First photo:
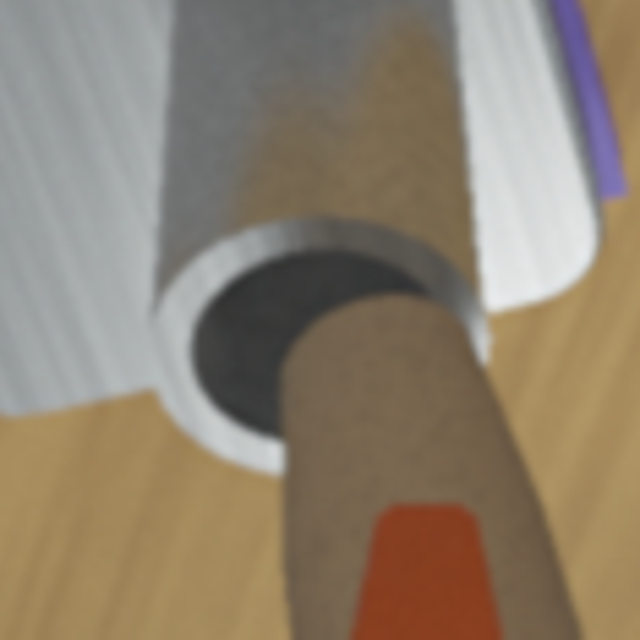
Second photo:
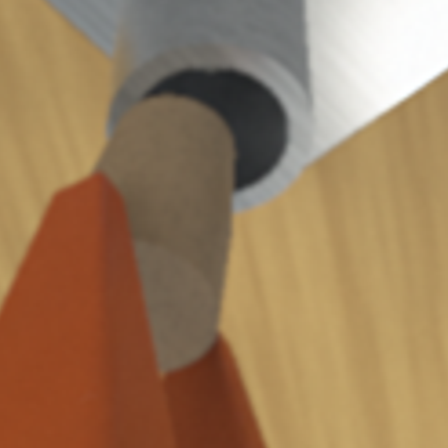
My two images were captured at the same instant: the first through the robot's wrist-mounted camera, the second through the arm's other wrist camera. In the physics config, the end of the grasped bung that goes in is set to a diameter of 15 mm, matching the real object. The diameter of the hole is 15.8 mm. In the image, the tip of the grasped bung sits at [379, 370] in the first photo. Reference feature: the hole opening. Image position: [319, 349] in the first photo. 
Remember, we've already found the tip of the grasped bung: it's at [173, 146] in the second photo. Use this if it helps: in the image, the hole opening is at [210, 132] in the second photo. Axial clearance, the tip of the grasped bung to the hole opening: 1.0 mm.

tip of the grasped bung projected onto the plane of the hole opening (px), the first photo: [378, 358]
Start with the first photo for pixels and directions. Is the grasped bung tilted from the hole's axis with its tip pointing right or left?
left
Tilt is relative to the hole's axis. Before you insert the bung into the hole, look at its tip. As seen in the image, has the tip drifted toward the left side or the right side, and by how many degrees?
The left side, 7.4 degrees
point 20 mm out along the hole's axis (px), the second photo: [208, 258]
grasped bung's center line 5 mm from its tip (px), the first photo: [393, 438]
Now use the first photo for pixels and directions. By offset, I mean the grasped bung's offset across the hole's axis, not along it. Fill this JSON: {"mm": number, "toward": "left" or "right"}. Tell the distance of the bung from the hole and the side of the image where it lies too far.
{"mm": 3.6, "toward": "right"}
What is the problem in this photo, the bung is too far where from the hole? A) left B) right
B
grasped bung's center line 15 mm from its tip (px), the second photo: [148, 241]
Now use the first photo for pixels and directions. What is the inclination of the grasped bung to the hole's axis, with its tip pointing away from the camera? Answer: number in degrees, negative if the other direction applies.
-2.3
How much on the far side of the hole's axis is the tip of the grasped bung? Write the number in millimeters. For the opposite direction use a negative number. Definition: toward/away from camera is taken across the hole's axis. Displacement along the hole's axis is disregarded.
0.9
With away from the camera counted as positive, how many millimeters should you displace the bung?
-0.9 mm
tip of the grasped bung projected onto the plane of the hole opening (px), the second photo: [174, 140]
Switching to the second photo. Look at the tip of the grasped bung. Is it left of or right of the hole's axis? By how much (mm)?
left, 3.6 mm
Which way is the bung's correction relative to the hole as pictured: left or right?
Right
